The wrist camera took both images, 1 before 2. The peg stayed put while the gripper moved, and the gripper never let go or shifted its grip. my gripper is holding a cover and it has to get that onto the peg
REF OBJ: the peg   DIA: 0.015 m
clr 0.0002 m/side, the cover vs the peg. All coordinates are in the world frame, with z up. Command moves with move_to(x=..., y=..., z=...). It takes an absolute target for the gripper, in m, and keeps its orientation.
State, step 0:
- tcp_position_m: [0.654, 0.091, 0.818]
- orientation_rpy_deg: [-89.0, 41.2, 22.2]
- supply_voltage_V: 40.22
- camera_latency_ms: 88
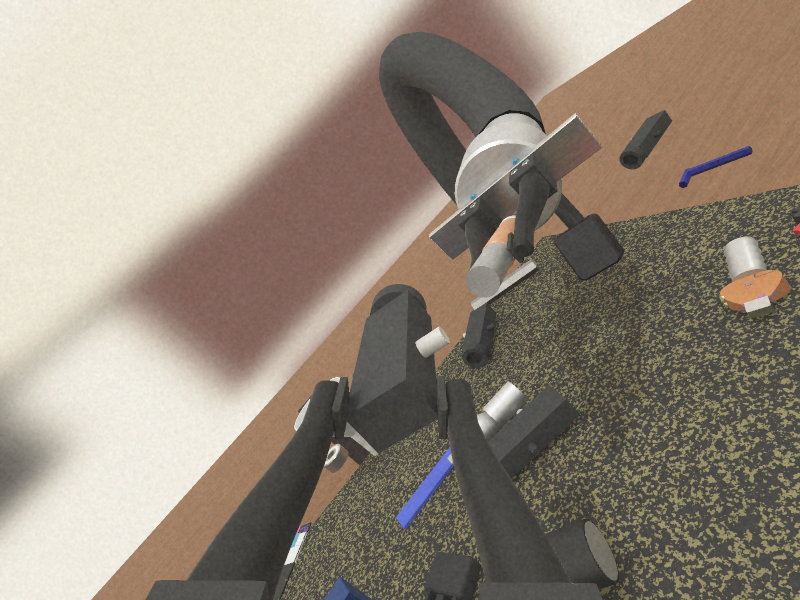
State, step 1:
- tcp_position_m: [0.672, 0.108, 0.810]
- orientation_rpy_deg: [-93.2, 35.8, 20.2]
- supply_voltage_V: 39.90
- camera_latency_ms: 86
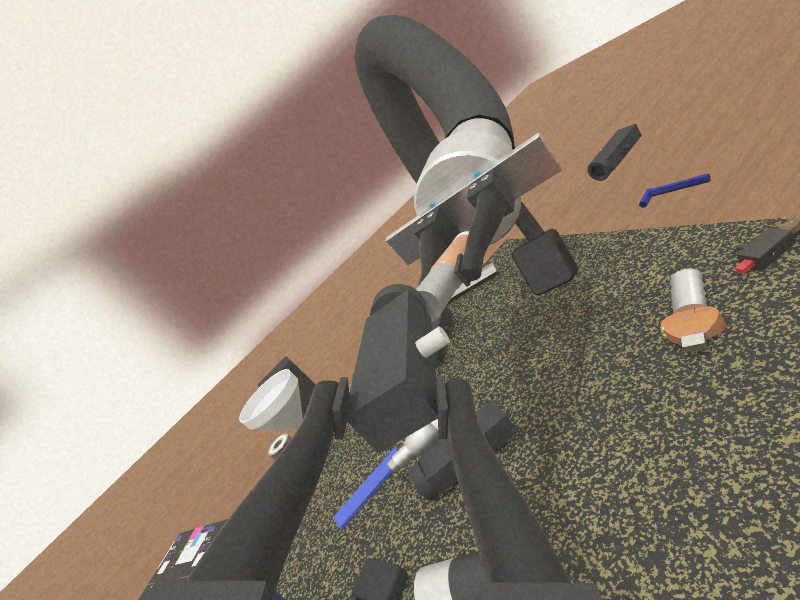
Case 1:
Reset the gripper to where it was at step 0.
move_to(x=0.654, y=0.091, z=0.818)
